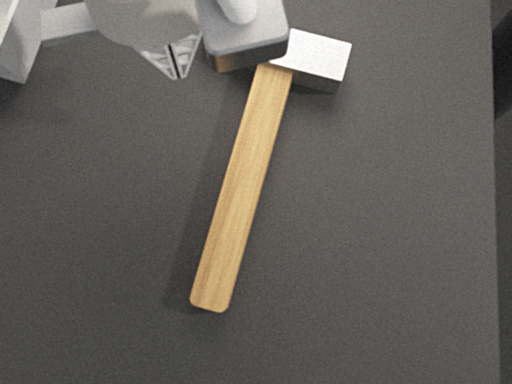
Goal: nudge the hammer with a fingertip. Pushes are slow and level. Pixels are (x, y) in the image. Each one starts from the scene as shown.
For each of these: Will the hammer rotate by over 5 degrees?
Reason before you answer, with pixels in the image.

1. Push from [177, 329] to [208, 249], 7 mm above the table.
Center of mass: [281, 67]
Looking along the push, its line passes 2 mm left of the center of mass.
That leaves almost no lever to turn it.
Answer: No.

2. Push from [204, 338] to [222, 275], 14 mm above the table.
Center of mass: [281, 67]
The line of the push goes through the center of mass.
That leaves almost no lever to turn it.
Answer: No.

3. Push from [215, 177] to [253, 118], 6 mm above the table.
Center of mass: [281, 67]
Looking along the push, its line passes 2 mm right of the center of mass.
The fingertip meets that side 74° from head-on, so it slides along it, and the force ends up right of the center of mass.
That turns it counterclockwise.
Answer: Yes.
